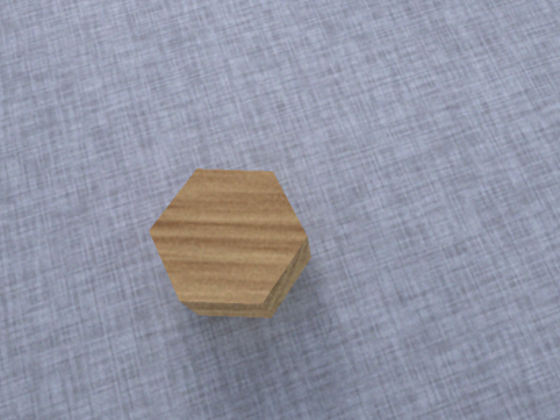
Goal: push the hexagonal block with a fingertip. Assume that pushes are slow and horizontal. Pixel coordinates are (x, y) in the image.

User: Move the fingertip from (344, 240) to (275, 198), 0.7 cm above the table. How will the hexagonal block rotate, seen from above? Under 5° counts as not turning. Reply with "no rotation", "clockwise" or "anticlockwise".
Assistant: anticlockwise
